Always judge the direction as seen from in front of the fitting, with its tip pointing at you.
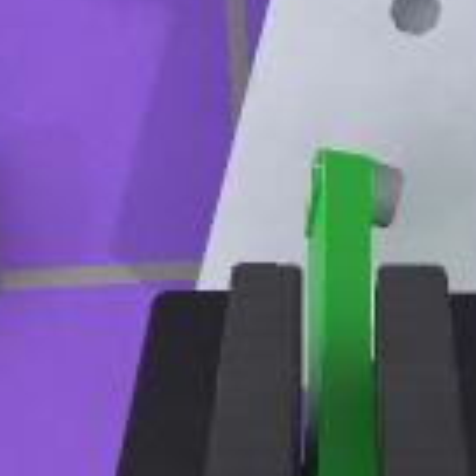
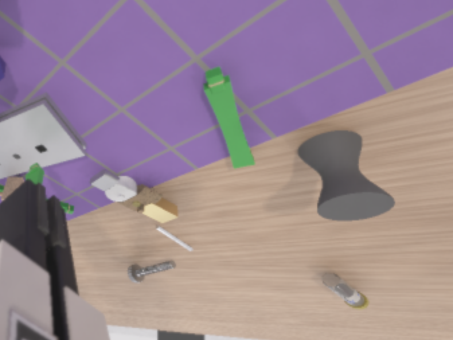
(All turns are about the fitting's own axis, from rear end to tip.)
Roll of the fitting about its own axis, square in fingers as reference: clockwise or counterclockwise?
Counterclockwise
